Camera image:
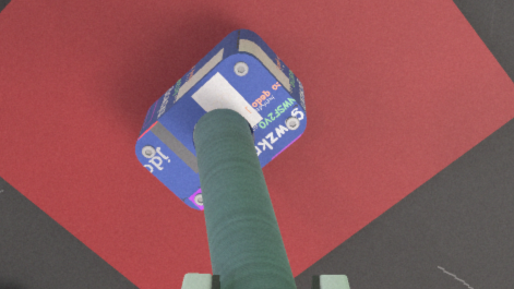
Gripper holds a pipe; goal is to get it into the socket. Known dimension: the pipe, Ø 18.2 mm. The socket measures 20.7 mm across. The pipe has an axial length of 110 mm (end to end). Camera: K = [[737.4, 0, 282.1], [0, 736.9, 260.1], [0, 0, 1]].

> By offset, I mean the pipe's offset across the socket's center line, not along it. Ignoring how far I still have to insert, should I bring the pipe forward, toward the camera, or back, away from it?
I should bring it back.

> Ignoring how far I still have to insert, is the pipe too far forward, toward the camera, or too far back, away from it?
It's too far forward.

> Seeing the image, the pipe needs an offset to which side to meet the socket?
The right

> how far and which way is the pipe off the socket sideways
1 mm left

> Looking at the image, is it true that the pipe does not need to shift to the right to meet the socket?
No

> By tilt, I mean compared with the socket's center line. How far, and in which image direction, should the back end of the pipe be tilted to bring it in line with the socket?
8.2° to the left

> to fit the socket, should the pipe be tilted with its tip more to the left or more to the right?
right

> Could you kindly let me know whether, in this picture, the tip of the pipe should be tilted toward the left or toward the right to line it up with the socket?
The tip should be tilted toward the right.
